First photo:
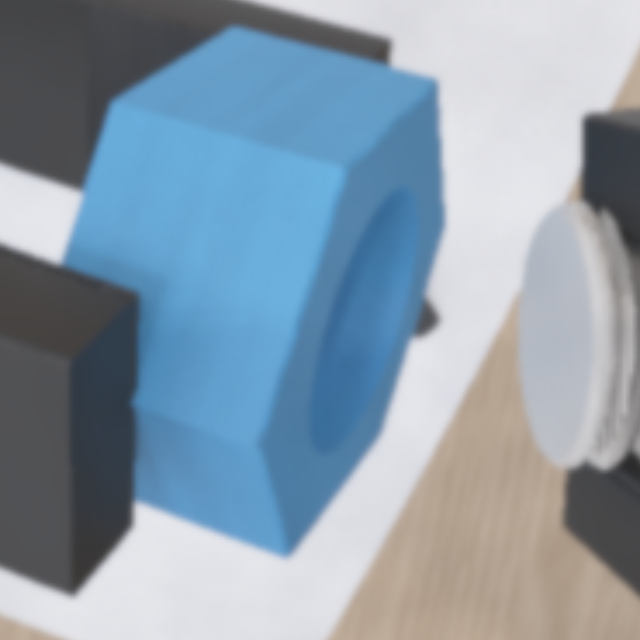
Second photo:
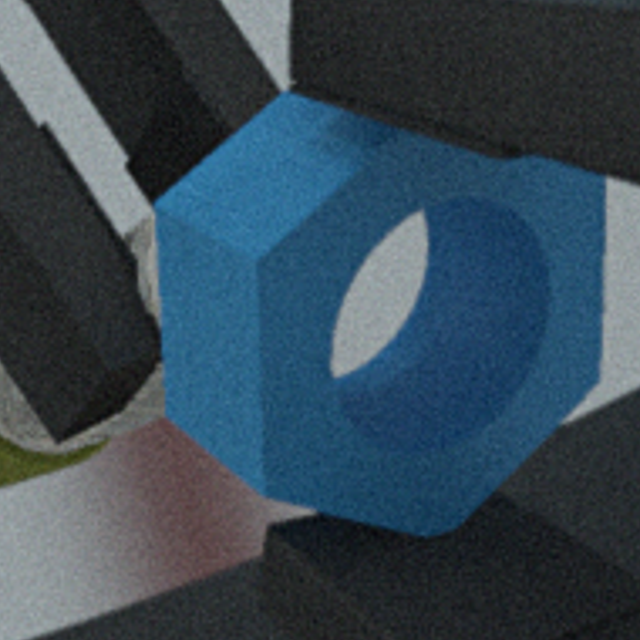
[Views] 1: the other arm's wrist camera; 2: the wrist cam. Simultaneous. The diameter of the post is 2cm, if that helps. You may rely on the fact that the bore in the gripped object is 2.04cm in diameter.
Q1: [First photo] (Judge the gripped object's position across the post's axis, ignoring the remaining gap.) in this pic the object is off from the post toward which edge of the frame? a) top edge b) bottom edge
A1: a
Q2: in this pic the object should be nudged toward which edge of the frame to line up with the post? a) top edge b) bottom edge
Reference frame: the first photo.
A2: b
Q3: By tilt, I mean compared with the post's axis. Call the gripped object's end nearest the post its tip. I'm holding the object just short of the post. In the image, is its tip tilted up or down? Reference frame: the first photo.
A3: Down
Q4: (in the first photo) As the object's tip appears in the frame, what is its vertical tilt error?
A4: Tip tilted down
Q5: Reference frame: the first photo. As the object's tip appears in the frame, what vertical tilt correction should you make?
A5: Tip tilted up
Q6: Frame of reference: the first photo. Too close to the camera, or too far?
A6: Too far.
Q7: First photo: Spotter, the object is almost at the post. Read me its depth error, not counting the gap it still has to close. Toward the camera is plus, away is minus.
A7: -3.1 mm
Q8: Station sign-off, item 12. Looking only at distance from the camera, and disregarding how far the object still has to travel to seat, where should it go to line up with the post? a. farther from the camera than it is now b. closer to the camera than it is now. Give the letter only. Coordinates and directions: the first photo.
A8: b
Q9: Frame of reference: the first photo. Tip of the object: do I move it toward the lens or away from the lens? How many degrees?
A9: Away from the lens, 25.3°
